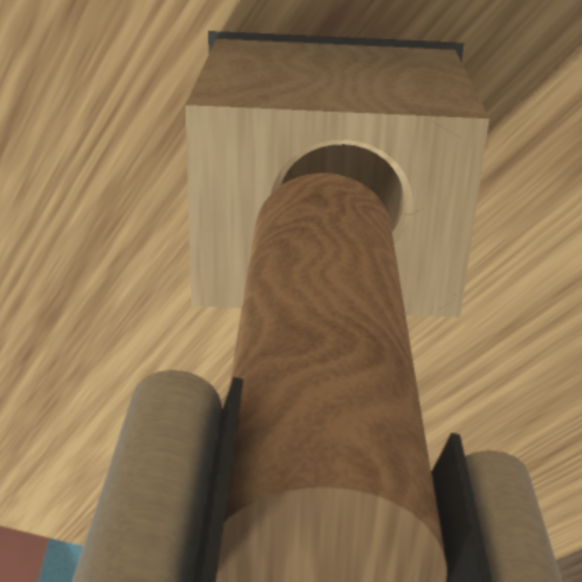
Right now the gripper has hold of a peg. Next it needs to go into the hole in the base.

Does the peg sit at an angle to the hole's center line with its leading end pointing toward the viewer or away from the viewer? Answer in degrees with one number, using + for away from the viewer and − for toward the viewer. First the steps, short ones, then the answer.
If it were straight, the peg would be seen about 30° from end-on
It's seen about 30° from end-on
Its rear end leans 30 - 30 = 0°
=> 0
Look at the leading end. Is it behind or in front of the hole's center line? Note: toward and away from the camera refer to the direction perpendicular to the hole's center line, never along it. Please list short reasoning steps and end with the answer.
Leading end at (322, 235), hole at (341, 205)
Gap along the axis ≈ 41.1 mm
Pushed straight in, it lands at (324, 153)
Its miss has a component of 52.1 px toward the viewer
Scale that way ≈ 3.49 px/mm
Offset = 52.1 / 3.49 = 14.9 mm
=> in front
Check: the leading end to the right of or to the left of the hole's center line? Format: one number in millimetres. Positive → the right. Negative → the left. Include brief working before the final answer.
Leading end at (322, 235), hole at (341, 205)
Gap along the axis ≈ 41.1 mm
Pushed straight in, it lands at (324, 153)
Its miss has a component of 16.5 px to the left
Scale that way ≈ 3.89 px/mm
Offset = 16.5 / 3.89 = 4.2 mm
=> -4.2
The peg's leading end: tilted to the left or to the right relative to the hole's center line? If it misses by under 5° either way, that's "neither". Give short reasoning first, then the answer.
Leading end at (322, 235)
50 mm back along its center line: (323, 402)
If it were straight, that would be at (320, 404)
The difference has a component of 2.9 px to the right
At about 6.71 px/mm, that's 2.9 / 6.71 = 0.4 mm
Its rear end leans asin(0.4 / 50) = 0° that way
=> neither
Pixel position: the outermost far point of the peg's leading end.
(323, 293)
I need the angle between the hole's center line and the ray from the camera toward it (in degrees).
28°
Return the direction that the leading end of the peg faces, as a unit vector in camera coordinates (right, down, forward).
[0.00, -0.42, 0.91]
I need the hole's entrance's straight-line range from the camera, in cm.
20.7 cm
